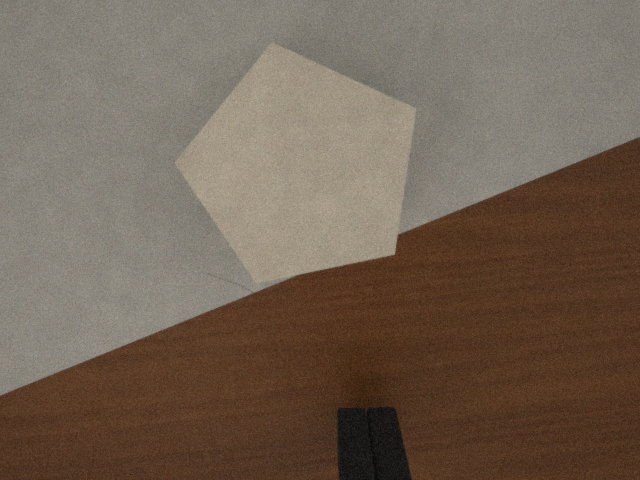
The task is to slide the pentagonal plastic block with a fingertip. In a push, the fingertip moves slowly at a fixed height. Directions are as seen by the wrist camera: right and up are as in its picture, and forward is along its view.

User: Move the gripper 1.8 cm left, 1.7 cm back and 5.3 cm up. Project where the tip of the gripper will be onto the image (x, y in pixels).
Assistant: [284, 205]

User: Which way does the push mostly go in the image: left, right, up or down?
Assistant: up

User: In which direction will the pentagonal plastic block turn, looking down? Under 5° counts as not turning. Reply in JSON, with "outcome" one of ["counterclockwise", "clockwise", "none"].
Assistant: {"outcome": "clockwise"}
